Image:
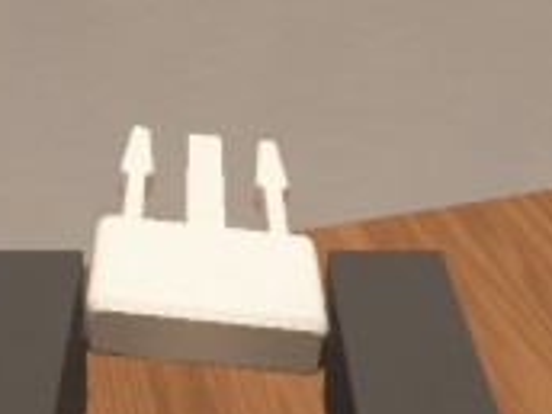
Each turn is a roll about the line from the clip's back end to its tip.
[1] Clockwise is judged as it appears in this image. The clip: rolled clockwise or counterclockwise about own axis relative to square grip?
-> Clockwise
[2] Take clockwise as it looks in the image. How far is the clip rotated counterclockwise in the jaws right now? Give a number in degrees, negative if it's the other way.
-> -7
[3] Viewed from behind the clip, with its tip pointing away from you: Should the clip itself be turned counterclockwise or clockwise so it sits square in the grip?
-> Counterclockwise
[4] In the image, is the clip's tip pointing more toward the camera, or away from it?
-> Away
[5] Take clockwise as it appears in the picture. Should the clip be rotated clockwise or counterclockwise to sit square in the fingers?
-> Counterclockwise
